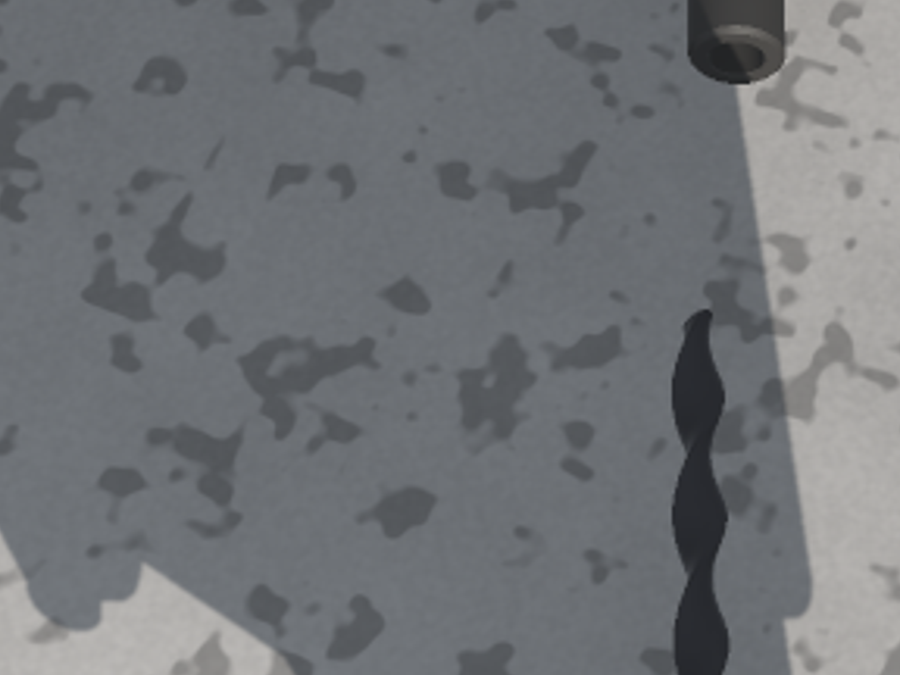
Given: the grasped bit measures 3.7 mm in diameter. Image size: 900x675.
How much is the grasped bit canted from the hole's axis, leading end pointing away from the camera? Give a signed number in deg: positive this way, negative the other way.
2
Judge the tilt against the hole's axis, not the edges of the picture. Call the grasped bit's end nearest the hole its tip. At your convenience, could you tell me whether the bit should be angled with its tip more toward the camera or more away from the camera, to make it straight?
Toward
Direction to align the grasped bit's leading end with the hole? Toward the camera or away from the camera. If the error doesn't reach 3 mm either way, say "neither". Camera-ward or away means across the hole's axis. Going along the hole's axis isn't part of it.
neither
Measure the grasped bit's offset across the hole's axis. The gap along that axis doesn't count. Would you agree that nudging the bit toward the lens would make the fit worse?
No
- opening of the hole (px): [736, 59]
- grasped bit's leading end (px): [697, 322]
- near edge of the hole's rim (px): [737, 43]
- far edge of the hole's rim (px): [736, 75]
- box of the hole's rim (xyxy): [709, 43, 764, 75]
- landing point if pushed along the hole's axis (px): [698, 64]
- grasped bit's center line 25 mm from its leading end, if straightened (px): [696, 660]
